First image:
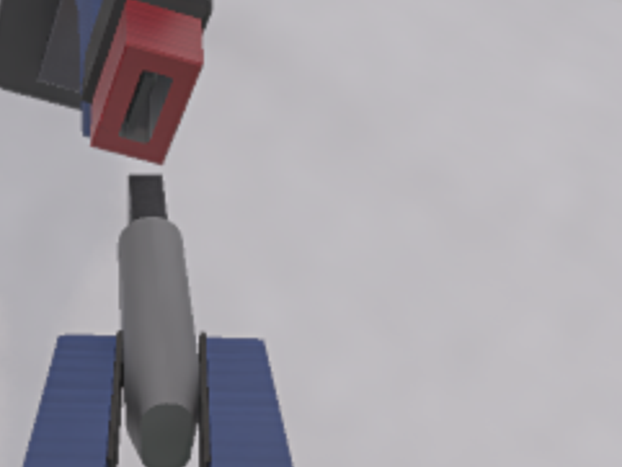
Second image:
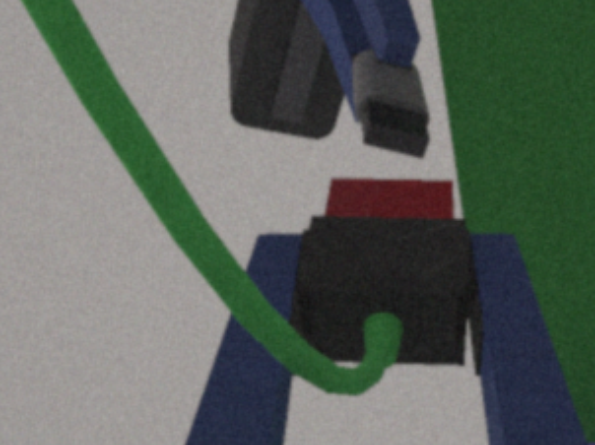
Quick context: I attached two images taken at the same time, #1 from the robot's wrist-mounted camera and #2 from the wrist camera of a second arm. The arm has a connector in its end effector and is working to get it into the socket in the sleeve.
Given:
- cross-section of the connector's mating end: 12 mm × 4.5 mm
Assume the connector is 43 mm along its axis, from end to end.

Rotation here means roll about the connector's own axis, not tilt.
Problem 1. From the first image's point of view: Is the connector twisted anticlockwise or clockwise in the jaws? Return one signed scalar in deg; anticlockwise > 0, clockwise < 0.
0
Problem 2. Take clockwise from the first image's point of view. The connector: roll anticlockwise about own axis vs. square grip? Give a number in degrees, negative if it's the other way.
0
